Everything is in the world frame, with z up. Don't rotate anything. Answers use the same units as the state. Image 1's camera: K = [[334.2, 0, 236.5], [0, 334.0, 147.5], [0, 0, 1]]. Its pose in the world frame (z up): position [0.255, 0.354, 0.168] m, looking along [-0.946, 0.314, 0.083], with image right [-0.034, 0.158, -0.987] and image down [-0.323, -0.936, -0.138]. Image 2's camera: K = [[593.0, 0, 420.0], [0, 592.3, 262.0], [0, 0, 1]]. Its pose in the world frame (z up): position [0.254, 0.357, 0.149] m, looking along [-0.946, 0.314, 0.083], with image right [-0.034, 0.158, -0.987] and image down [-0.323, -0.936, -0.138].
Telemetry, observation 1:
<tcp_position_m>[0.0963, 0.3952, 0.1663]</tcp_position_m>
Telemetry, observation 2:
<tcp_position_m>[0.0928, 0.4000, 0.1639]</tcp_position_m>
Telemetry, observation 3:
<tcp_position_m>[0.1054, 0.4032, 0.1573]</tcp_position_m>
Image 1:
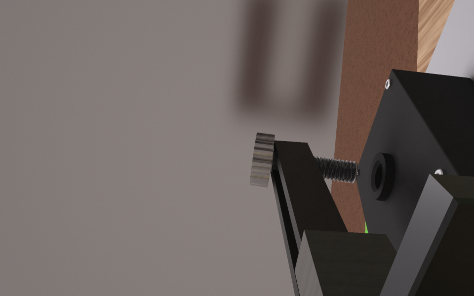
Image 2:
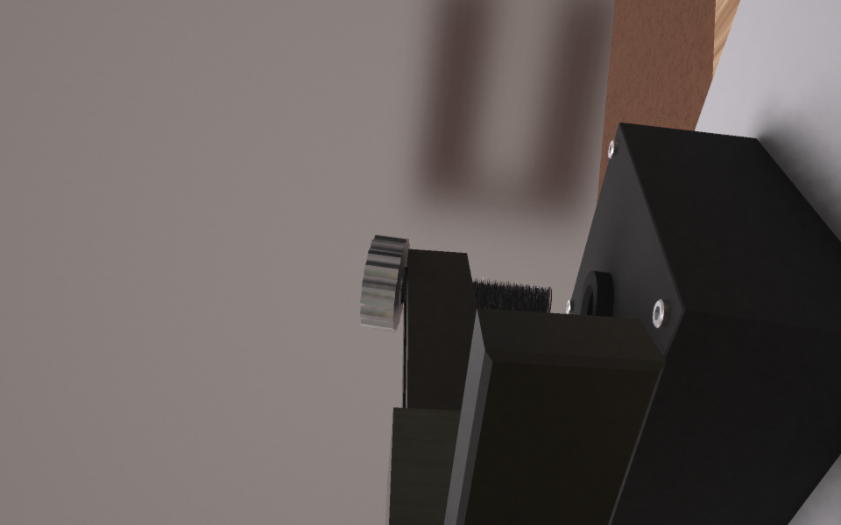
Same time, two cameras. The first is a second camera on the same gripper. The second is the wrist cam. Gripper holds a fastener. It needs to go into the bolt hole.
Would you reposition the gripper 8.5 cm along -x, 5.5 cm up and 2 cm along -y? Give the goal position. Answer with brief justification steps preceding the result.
Now at [0.1054, 0.4032, 0.1573]
Move by [-0.0850, -0.0200, 0.0550]
x: 0.1054 - 0.0850 = 0.0204
y: 0.4032 - 0.0200 = 0.3832
z: 0.1573 + 0.0550 = 0.2123
=> [0.0204, 0.3832, 0.2123]
